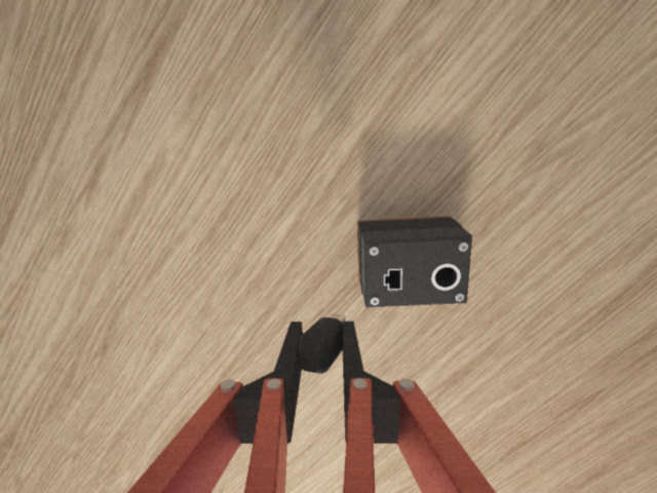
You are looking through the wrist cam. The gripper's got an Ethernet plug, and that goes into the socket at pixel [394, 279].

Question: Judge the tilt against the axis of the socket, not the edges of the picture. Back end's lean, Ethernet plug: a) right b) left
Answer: b
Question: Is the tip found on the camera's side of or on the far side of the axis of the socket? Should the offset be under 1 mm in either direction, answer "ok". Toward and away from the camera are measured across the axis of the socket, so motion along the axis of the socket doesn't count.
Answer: far side
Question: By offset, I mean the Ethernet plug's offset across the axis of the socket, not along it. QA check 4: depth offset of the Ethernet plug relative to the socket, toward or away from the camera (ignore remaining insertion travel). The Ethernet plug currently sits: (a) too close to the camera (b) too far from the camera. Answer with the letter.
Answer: b
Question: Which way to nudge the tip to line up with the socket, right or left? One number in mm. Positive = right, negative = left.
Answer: 34
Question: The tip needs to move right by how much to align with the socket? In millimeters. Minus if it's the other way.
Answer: 34
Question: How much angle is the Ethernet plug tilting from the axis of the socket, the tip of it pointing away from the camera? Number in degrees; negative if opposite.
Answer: 16.6
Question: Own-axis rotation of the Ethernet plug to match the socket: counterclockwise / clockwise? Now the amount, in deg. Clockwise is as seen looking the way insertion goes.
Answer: counterclockwise, 1.9°
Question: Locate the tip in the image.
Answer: [339, 325]
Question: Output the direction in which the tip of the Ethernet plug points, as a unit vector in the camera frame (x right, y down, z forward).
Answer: [0.30, -0.10, 0.95]
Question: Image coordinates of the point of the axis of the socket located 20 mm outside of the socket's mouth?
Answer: [401, 295]
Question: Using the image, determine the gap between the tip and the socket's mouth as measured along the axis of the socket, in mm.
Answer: 29 mm
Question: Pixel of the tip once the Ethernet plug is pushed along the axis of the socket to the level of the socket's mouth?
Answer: [338, 298]
